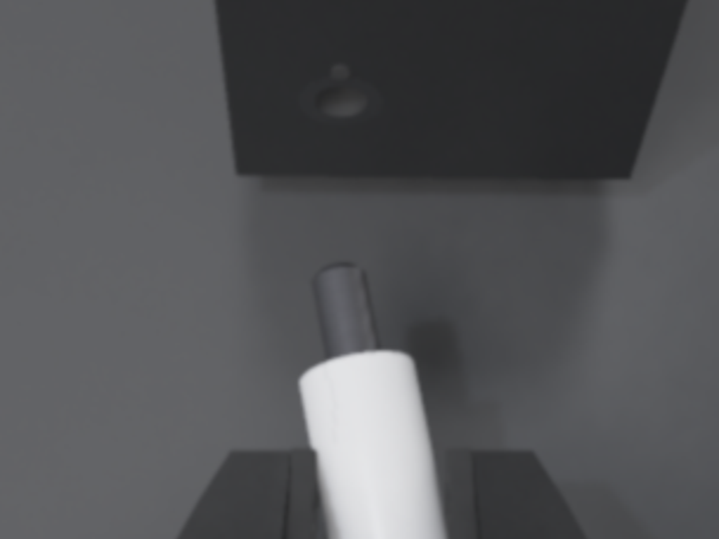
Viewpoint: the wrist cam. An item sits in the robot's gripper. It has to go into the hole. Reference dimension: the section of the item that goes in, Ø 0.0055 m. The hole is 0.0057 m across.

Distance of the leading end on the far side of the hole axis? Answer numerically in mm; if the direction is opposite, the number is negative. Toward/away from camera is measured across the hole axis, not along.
-5
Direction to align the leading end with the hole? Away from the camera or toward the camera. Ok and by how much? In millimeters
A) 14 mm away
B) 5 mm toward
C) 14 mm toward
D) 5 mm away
D
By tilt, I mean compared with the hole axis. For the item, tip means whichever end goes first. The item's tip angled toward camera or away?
toward
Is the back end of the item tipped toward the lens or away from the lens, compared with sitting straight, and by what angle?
Away from the lens, 6°
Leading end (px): [336, 270]
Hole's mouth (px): [340, 101]
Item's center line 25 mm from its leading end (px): [383, 512]
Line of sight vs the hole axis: 55°
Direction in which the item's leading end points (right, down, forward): [-0.19, -0.93, 0.32]
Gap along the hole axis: 23 mm
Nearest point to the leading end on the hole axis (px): [338, 291]
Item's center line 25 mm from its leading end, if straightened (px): [333, 508]
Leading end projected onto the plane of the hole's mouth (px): [339, 76]
